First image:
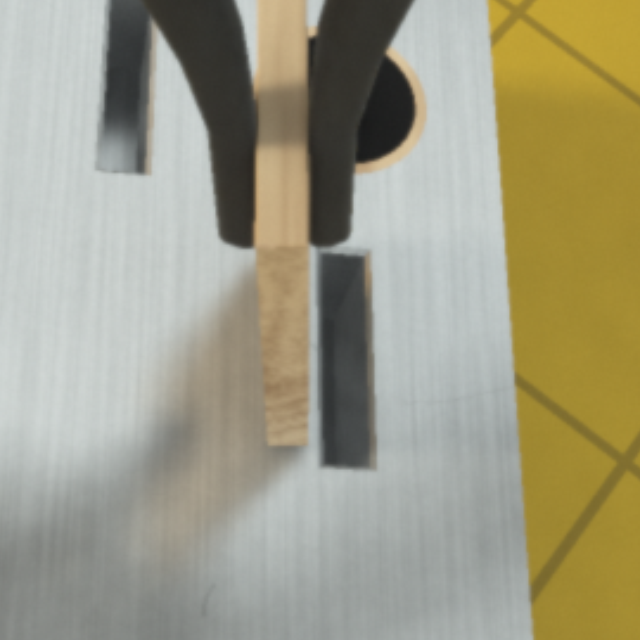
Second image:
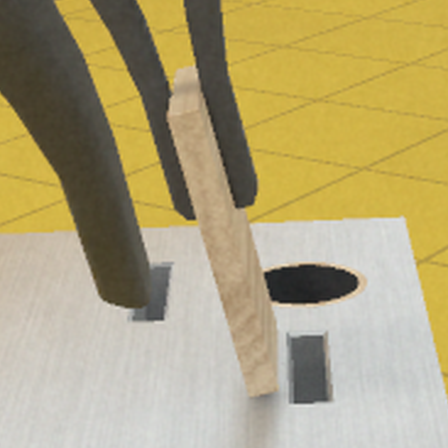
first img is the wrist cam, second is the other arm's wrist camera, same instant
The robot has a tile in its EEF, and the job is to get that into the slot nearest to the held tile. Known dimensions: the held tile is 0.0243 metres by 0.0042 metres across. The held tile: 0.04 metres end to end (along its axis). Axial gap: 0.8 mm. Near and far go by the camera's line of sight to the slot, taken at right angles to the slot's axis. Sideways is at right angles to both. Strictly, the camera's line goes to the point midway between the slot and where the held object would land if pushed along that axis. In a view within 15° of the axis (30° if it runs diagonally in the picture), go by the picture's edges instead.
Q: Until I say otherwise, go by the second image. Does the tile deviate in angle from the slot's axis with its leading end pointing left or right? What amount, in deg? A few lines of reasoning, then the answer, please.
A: Leading end at (264, 360)
30 mm back along its center line: (207, 162)
If it were straight, that would be at (251, 156)
The difference has a component of 44.2 px left
At about 7.4 px/mm, that's 44.2 / 7.4 = 6.0 mm
Its tail end leans asin(6.0 / 30) = 12° that way, so its leading end points right
=> 12 degrees right
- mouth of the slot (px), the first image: (345, 354)
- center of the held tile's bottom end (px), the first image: (287, 339)
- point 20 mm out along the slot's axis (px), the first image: (393, 262)
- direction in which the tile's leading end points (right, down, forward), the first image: [0.01, 0.41, 0.91]
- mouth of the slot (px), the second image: (309, 365)
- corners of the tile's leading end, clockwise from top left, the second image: (250, 331), (277, 324), (278, 391), (249, 398)
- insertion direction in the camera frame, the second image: [0.02, 0.89, 0.46]
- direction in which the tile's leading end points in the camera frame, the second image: [0.22, 0.86, 0.46]
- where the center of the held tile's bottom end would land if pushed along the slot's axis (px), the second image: (264, 365)
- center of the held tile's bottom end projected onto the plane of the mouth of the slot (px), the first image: (286, 342)
